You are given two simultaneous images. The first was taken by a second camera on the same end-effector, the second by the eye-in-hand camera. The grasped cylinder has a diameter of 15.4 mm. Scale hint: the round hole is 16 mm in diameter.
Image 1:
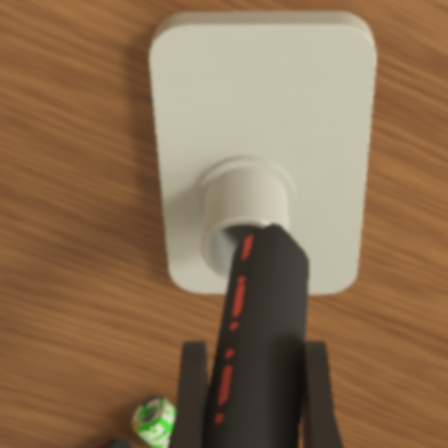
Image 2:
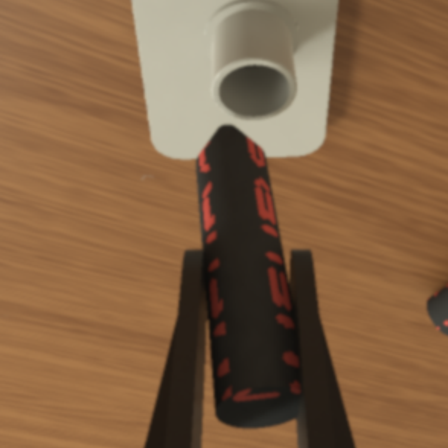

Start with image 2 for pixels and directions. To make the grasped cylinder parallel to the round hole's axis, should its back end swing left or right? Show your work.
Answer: Tip at (226, 131)
50 mm back along its center line: (254, 344)
If it were straight, that would be at (228, 345)
The difference has a component of 26.0 px right
At about 5.87 px/mm, that's 26.0 / 5.87 = 4.4 mm
Its back end leans asin(4.4 / 50) = 5° that way, so its tip points left
Final answer: Left
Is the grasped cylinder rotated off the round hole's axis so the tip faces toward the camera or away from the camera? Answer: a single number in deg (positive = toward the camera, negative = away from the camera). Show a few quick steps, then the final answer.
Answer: Tip at (226, 131)
50 mm back along its center line: (254, 344)
If it were straight, that would be at (228, 345)
The difference has a component of 0.8 px away from the camera
At about 2.9 px/mm, that's 0.8 / 2.9 = 0.3 mm
Its back end leans asin(0.3 / 50) = 0° that way
Final answer: 0
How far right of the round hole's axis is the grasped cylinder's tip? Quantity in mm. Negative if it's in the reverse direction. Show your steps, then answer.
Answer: Tip at (226, 131), round hole at (254, 91)
Gap along the axis ≈ 3.6 mm
Pushed straight in, it lands at (226, 120)
Its miss has a component of 28.4 px left
Scale that way ≈ 4.42 px/mm
Offset = 28.4 / 4.42 = 6.4 mm
Final answer: -6.4
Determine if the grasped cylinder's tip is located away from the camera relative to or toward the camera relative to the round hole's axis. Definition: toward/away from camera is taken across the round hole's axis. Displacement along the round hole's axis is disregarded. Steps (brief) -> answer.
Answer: Image 2: tip at (226, 131), round hole at (254, 91)
Image 1: tip at (274, 232), round hole at (244, 251)
Let g be the gap along the axis, d the offset away from image 2's camera, and s the offset to the right in image 2
s ≈ -6.4 mm
In image 2 it looks 8.7 mm out along the axis: 0.68 g + 0.73 d + 0.02 s = 8.7
In image 1 it looks -4.1 mm out along the axis: 0.68 g - 0.73 d + 0.03 s = -4.1
Solving: g = 3.6 mm, d = 8.7 mm
Final answer: Away
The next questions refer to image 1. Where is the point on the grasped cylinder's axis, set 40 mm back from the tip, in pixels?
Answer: (254, 395)
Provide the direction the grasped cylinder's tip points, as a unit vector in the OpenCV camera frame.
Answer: [0.12, -0.54, 0.83]
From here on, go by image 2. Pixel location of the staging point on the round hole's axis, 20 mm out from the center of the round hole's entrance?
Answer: (258, 160)
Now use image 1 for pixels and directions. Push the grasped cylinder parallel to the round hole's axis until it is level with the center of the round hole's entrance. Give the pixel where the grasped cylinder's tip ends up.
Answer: (274, 221)
